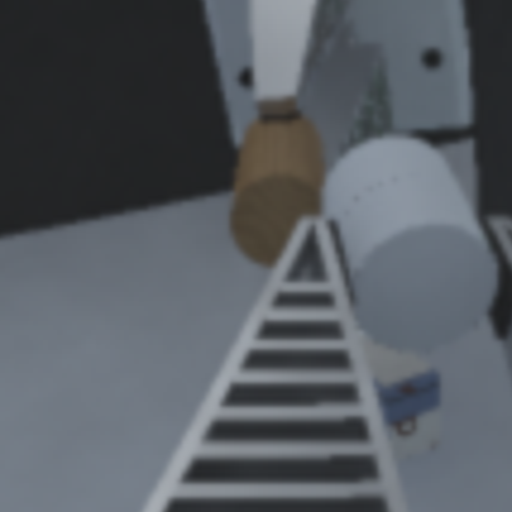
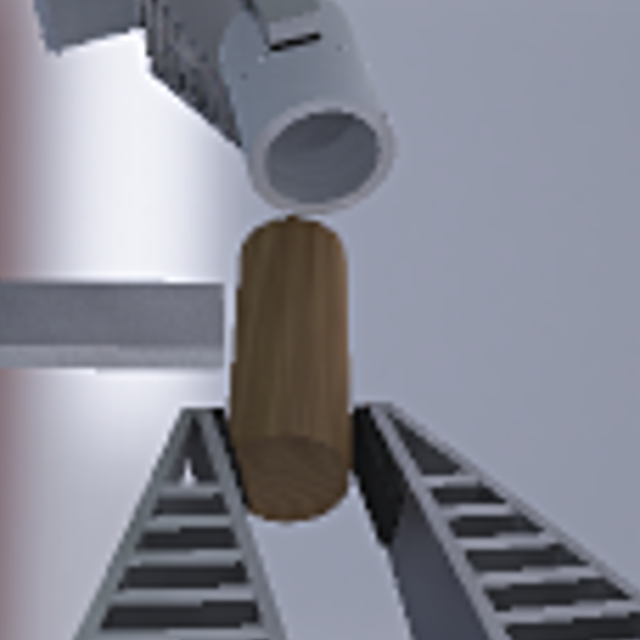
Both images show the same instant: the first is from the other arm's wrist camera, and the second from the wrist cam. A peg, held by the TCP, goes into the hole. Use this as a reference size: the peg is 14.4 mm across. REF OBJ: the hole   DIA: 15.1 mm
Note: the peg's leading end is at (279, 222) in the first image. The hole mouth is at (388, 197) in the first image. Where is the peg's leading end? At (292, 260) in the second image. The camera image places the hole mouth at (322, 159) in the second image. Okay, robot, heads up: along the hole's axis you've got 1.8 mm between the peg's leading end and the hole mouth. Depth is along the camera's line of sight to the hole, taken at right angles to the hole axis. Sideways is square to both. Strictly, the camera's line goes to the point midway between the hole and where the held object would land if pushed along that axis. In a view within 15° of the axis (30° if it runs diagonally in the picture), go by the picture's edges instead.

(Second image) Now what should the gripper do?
Swing the peg's tail end 9° right and 9° to the far side, pivoting on its tip. Shift the peg 7.3 mm right and 14.1 mm to the near side. Then slide it straight in.
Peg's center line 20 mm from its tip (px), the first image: (280, 180)
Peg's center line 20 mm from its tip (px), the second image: (290, 363)
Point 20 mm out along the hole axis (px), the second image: (357, 272)
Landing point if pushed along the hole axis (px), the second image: (290, 251)
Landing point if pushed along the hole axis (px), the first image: (280, 228)
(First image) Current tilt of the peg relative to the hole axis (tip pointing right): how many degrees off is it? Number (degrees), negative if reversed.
-4
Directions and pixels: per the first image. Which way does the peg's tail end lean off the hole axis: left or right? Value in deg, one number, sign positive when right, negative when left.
4
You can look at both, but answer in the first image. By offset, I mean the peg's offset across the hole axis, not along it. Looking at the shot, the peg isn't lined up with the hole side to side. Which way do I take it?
Right
